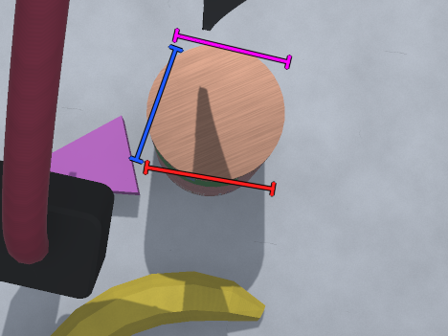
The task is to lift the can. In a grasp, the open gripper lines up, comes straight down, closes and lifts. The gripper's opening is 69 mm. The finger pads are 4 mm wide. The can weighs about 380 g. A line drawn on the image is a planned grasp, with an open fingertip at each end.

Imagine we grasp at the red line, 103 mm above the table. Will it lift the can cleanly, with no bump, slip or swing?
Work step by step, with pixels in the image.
Open fingertips: [146, 167] and [272, 189]
Way in: clear.
The fingers overlap it by 7 mm from their tips.
They meet a corner or a slope.
That's too steep for friction to hold.
Answer: No.
